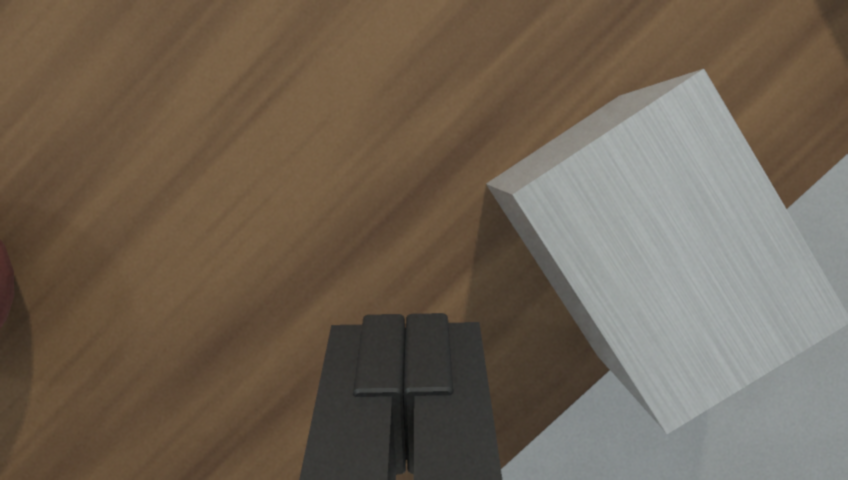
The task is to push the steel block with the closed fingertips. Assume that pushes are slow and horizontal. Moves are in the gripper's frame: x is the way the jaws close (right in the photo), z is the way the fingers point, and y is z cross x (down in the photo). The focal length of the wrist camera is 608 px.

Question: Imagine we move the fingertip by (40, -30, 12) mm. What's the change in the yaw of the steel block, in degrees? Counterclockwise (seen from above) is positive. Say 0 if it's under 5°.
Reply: -33

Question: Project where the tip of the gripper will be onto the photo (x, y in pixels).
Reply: (598, 197)

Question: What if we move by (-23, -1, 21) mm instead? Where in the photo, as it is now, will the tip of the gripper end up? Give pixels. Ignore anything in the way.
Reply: (313, 296)
